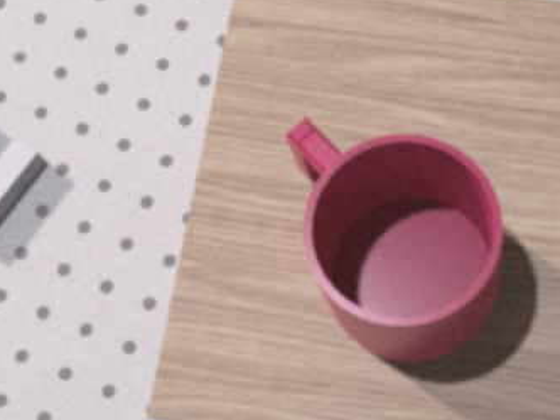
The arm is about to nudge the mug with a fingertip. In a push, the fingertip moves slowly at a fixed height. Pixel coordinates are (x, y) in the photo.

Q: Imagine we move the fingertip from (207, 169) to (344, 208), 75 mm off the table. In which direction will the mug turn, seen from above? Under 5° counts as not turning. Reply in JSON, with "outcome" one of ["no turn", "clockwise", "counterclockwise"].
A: {"outcome": "no turn"}
